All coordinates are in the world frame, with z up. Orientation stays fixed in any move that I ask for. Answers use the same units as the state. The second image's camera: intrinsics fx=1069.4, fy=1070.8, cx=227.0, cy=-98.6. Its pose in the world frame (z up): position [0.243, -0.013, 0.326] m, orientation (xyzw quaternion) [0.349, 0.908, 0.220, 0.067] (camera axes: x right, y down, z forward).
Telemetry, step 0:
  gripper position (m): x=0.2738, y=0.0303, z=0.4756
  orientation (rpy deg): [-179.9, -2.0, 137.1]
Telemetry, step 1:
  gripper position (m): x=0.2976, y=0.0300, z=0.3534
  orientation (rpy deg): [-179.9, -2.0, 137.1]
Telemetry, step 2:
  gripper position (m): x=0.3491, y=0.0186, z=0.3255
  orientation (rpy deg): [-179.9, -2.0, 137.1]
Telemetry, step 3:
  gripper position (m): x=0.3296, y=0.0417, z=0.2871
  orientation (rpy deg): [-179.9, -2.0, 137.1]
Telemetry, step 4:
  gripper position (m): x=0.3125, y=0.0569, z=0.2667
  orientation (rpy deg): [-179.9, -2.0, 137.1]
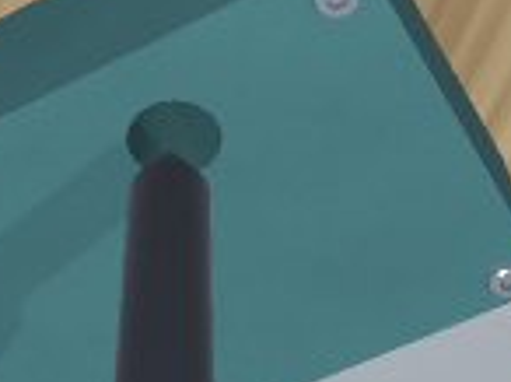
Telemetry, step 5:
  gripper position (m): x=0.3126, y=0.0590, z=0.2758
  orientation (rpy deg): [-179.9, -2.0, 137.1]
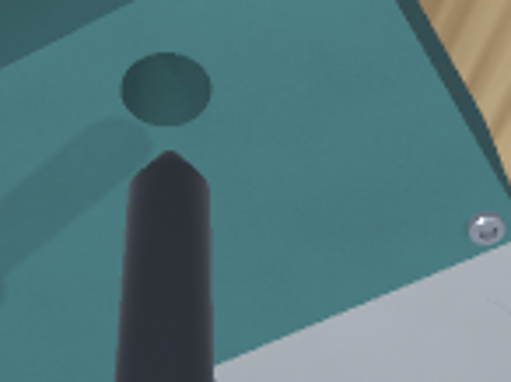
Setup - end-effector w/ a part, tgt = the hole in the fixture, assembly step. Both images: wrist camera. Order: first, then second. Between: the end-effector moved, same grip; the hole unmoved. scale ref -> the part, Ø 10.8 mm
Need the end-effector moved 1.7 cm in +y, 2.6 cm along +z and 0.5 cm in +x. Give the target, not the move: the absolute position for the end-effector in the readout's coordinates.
x=0.3176, y=0.0760, z=0.3018
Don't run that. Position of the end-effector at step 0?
x=0.2738, y=0.0303, z=0.4756
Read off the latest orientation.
[-179.9, -2.0, 137.1]
